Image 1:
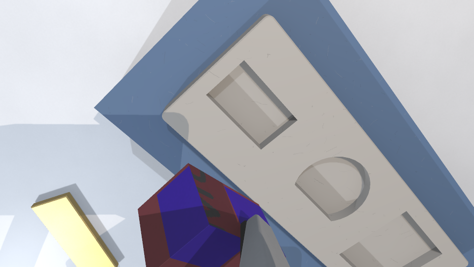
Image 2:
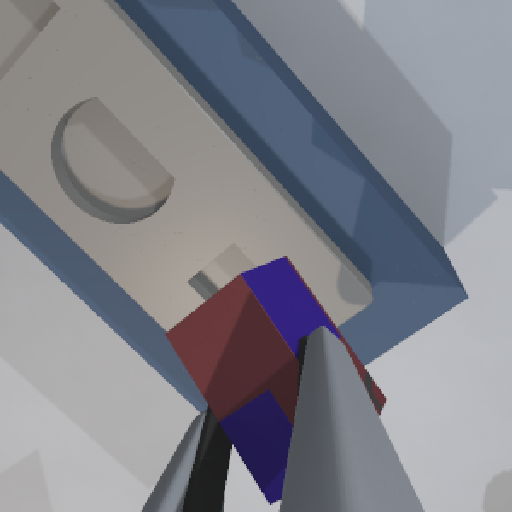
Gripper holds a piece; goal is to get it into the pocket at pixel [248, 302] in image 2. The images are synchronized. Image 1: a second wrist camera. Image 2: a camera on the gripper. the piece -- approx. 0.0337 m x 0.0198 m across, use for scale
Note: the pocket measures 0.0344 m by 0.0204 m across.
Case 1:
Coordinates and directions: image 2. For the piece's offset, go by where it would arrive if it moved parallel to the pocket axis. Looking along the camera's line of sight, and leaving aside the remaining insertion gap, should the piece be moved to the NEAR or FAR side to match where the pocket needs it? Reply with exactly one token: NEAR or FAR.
FAR
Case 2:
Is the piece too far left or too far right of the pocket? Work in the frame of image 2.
right
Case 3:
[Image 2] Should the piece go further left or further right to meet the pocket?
left
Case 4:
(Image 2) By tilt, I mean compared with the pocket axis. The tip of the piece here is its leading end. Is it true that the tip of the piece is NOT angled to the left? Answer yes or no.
yes
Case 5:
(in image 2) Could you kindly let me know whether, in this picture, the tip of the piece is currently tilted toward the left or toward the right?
The tip is tilted toward the right.
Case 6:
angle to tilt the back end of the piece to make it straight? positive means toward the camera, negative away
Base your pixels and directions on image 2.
-9°
